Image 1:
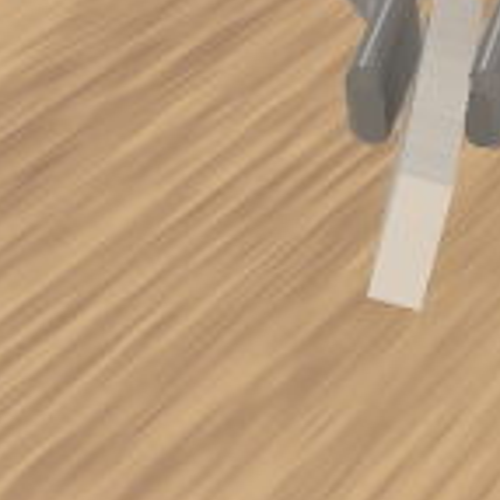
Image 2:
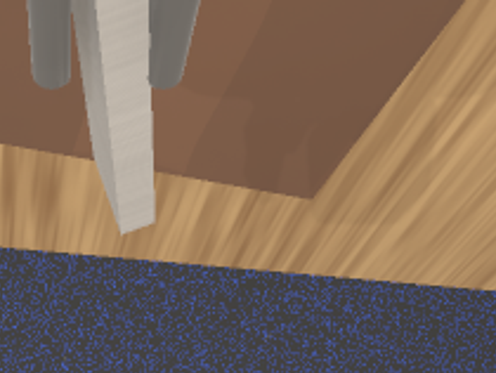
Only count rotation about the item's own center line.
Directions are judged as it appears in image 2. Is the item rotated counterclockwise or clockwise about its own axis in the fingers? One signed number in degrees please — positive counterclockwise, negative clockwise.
17
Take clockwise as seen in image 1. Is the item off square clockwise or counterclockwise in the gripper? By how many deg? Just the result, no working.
clockwise, 17 degrees
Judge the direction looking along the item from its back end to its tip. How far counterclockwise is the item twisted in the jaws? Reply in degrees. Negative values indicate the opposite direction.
17
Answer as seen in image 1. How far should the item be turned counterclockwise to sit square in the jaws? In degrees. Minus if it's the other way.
17
